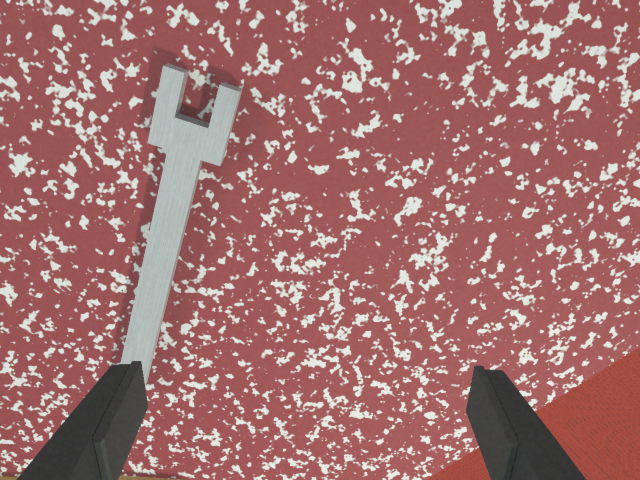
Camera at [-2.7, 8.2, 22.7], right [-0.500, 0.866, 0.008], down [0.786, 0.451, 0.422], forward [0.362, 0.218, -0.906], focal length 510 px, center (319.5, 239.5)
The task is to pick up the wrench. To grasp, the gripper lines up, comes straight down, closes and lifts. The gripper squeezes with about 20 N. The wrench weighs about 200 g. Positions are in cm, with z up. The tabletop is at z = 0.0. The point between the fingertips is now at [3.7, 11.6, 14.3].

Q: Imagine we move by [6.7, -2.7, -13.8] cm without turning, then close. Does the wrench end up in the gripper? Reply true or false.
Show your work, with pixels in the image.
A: Open fingertips: [127, 265] and [266, 267]
Their height above the table: 0.6 cm
Way in: clear.
The fingers overlap it by 0.3 cm from their tips.
Width at the pads: 1.5 cm
Once gripped, the pads press on it about 5° from head-on.
Weight: about 200 g
Center of mass: [165, 241], 1.3 cm horizontally from the middle of where it's gripped
The pads can hold that.
Answer: true
